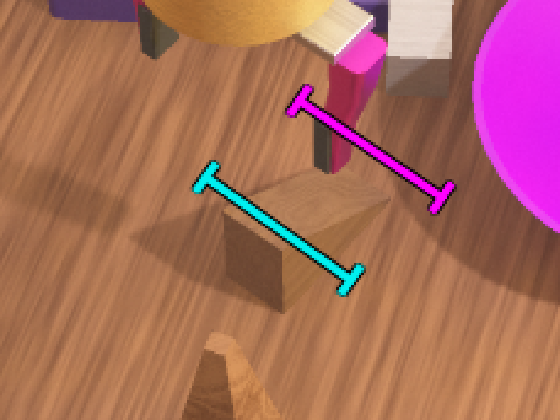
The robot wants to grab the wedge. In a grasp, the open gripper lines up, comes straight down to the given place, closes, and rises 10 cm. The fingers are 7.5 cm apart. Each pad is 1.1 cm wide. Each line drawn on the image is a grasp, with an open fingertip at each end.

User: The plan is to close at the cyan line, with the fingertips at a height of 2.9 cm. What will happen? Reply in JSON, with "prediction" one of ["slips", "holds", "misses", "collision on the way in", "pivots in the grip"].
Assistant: {"prediction": "holds"}
